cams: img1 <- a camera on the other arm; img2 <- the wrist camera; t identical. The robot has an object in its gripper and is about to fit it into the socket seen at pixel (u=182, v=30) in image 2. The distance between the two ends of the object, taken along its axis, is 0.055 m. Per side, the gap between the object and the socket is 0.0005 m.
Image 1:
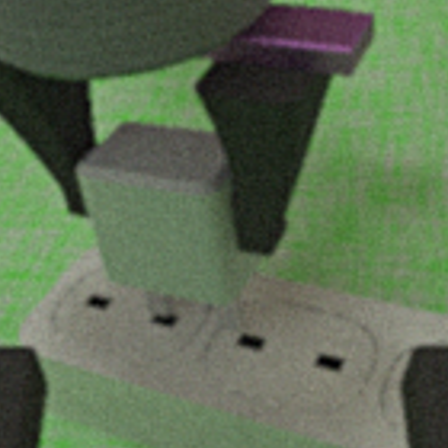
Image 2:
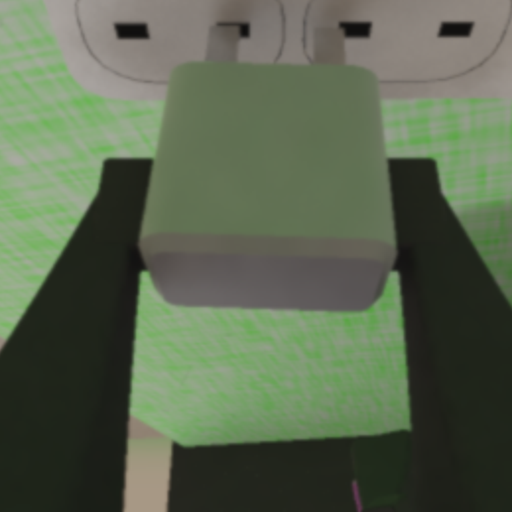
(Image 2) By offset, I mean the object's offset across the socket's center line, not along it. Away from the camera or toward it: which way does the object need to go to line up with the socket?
away

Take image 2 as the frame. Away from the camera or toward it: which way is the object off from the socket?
toward

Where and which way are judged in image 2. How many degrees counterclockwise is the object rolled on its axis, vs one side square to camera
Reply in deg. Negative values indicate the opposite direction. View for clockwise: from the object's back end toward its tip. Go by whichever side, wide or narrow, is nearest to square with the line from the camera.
1

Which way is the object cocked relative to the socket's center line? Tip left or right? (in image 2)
Right

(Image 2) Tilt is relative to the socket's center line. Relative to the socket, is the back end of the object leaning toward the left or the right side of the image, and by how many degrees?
Toward the left side, 2 degrees

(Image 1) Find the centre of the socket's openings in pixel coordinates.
(131, 310)

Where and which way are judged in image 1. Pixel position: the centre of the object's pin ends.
(196, 319)

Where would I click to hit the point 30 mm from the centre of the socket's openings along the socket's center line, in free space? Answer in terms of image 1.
(113, 227)

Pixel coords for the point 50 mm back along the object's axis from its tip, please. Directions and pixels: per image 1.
(166, 168)

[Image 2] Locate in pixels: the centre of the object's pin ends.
(276, 31)

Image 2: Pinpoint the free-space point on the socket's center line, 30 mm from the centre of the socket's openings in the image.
(168, 146)

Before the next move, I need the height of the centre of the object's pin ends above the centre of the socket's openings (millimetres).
1.7 mm

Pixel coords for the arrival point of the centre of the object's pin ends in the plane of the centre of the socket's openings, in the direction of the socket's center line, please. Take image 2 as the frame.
(276, 25)

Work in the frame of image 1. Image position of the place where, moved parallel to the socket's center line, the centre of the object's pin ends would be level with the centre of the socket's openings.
(197, 323)

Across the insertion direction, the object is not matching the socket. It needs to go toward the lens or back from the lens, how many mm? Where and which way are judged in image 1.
Back from the lens, 10.5 mm.
